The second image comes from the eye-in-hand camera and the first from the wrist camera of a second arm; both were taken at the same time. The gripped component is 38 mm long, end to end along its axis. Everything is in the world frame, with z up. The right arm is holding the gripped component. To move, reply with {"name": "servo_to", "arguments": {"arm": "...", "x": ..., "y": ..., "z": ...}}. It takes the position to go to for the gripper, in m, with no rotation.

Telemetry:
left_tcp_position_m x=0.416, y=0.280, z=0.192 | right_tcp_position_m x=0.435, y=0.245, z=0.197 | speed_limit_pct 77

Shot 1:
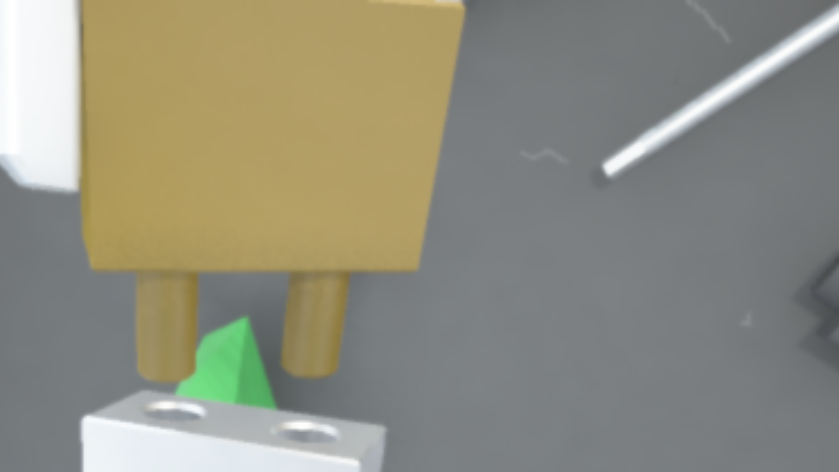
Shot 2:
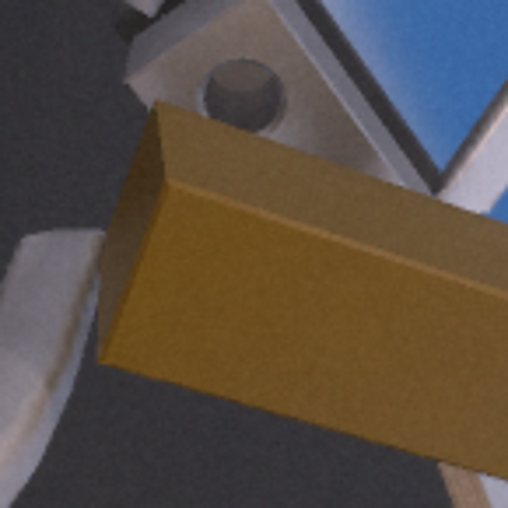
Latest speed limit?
77%
